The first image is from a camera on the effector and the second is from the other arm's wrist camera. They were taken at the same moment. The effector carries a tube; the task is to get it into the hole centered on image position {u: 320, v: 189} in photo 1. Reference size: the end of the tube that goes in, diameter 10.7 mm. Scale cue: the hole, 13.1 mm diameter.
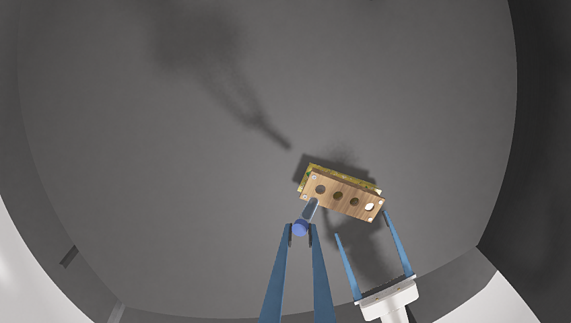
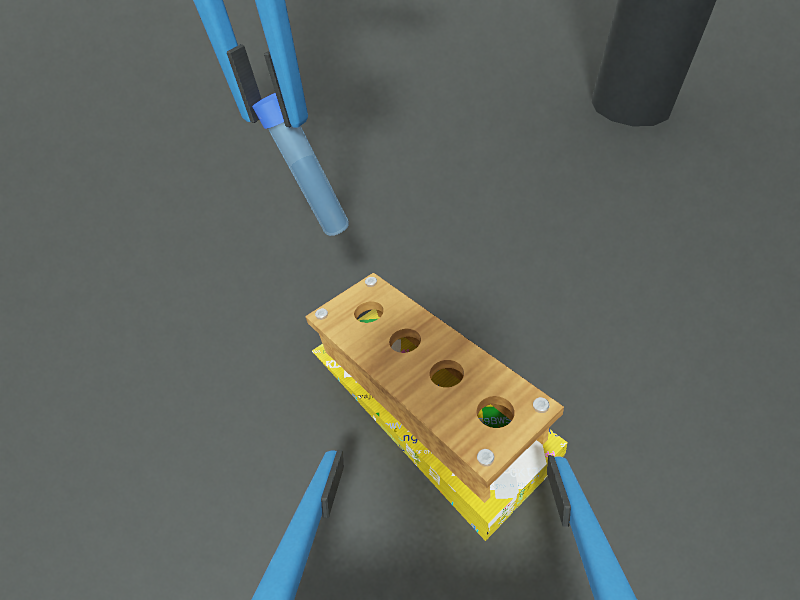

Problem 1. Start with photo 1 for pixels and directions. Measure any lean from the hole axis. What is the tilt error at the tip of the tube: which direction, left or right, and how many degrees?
Right, 16°
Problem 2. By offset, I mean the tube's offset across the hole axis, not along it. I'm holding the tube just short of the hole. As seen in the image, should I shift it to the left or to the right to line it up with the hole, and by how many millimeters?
To the right, 8.9 mm
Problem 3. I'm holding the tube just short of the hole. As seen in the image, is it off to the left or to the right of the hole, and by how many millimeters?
To the left, 8.9 mm
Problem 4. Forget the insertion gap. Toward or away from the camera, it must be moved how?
Away from the camera
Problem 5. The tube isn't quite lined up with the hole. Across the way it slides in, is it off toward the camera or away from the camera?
toward
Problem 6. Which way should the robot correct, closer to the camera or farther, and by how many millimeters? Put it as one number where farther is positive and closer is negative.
+7.4 mm
